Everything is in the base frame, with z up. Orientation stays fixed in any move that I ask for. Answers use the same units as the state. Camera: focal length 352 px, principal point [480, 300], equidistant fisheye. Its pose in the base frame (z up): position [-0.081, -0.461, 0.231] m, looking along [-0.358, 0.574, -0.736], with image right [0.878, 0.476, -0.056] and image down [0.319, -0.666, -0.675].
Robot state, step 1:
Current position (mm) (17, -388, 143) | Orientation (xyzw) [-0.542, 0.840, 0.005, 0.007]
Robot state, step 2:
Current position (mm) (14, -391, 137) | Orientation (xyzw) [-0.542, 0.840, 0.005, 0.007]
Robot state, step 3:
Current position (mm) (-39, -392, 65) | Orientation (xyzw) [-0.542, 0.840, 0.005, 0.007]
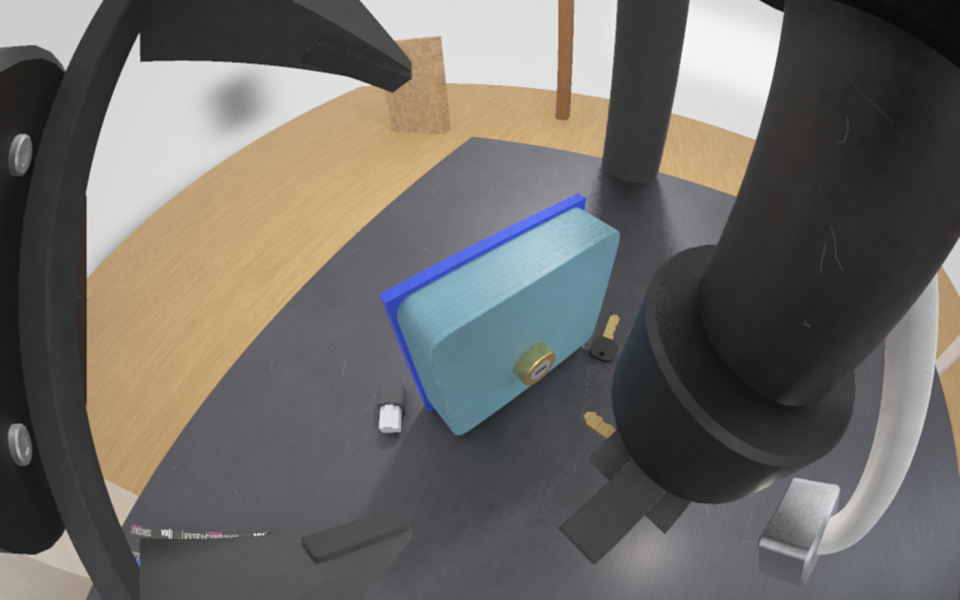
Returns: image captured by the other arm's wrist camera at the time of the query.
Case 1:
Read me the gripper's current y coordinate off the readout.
-392
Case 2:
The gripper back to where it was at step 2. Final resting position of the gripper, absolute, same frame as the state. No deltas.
(14, -391, 137)
